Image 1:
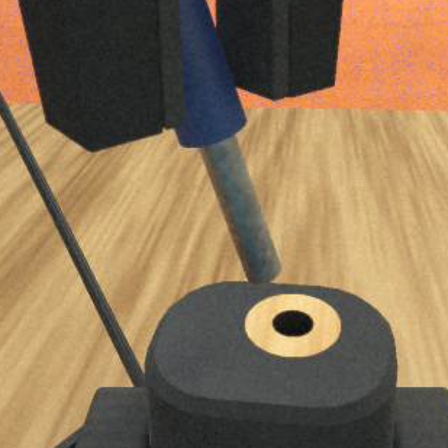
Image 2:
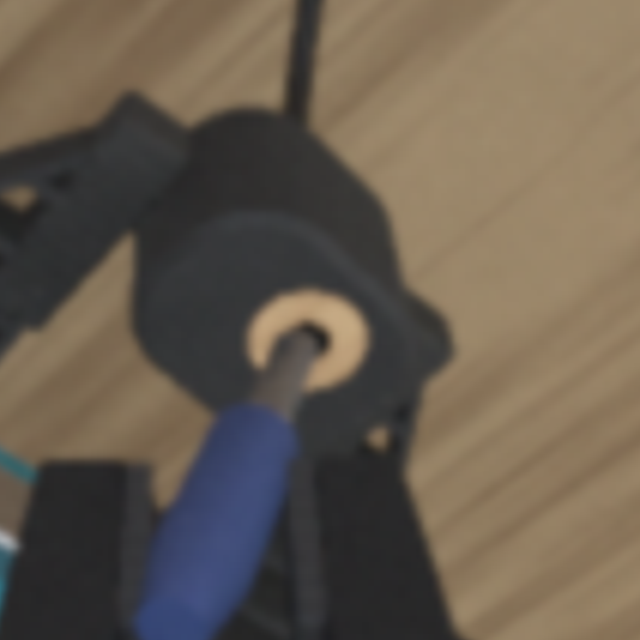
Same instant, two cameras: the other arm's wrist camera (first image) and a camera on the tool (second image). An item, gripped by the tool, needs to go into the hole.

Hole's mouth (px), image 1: [292, 323]
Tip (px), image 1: [265, 276]
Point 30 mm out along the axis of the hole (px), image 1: [295, 58]
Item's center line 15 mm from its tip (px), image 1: [222, 156]
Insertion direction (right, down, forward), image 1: [0.00, 0.96, 0.28]
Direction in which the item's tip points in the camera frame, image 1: [0.29, 0.91, 0.29]
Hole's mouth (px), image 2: [307, 341]
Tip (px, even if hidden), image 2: [296, 347]
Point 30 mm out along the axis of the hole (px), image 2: [331, 572]
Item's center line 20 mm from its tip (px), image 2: [247, 458]
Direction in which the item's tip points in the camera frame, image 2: [0.28, -0.52, 0.81]
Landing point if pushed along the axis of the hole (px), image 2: [293, 314]
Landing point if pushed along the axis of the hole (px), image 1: [265, 315]
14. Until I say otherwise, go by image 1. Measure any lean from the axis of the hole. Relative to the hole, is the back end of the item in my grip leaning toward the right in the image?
No
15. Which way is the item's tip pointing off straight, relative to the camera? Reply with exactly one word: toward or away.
away
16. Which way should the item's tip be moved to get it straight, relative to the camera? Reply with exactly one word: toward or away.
toward
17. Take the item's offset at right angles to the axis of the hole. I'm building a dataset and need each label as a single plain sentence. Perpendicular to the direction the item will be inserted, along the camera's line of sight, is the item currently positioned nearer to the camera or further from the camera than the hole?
It is positioned further from the camera.
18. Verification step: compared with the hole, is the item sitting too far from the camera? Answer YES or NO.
YES
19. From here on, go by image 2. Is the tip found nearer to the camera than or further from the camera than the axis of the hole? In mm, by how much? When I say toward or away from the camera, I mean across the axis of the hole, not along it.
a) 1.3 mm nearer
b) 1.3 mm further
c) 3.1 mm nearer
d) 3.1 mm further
c
